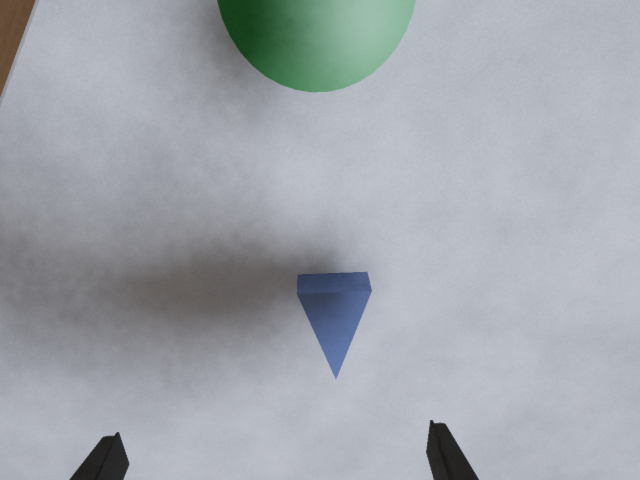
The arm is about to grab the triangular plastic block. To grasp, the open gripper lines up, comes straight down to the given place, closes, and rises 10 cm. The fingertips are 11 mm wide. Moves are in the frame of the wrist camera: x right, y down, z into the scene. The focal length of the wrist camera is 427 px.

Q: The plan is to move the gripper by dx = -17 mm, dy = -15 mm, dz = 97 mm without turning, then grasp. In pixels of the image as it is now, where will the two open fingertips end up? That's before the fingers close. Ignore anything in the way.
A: (186, 310) and (337, 304)

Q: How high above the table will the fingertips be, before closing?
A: 7 mm

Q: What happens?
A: A finger hits the triangular plastic block on the way in.

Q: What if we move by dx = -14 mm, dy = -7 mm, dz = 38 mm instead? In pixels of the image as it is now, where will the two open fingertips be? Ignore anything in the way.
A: (135, 368) and (353, 360)
